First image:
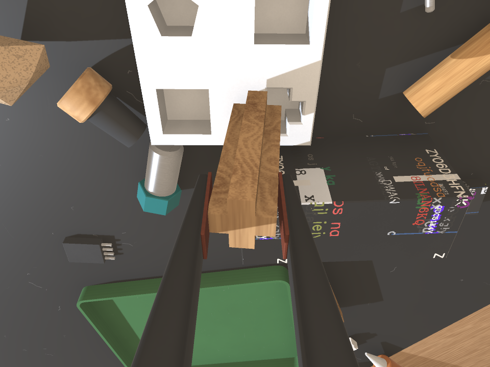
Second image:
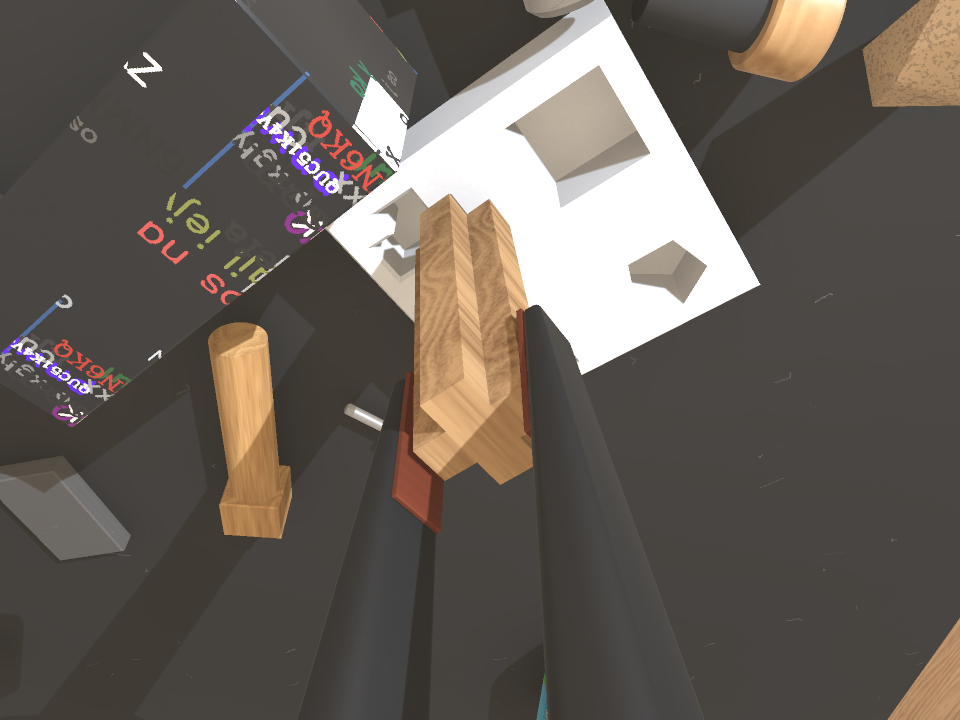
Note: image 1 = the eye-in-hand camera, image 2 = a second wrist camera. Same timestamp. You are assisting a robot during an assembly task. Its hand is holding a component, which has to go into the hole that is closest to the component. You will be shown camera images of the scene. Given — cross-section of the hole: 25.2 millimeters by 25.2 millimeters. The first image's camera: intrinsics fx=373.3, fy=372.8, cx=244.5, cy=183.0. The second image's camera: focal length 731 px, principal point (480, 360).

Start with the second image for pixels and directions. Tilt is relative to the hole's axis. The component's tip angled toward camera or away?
away

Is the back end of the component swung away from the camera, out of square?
No

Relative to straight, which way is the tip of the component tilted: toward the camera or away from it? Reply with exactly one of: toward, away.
away

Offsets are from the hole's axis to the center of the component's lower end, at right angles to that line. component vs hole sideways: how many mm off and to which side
10 mm, right

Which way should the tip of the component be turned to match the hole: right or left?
Right

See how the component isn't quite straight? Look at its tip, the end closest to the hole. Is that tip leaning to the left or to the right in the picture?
Left

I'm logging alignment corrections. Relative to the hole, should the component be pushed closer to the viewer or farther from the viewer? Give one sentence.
It should be pushed farther from the viewer.
